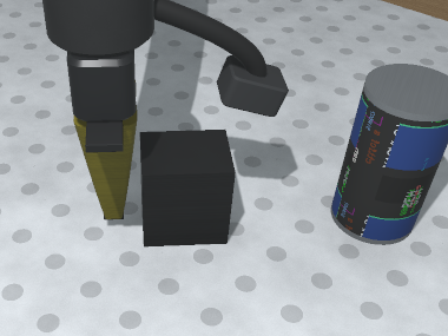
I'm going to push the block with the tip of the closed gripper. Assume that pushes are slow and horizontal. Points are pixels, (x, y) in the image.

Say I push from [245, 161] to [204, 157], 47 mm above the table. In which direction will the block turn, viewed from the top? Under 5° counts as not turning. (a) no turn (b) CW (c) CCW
c
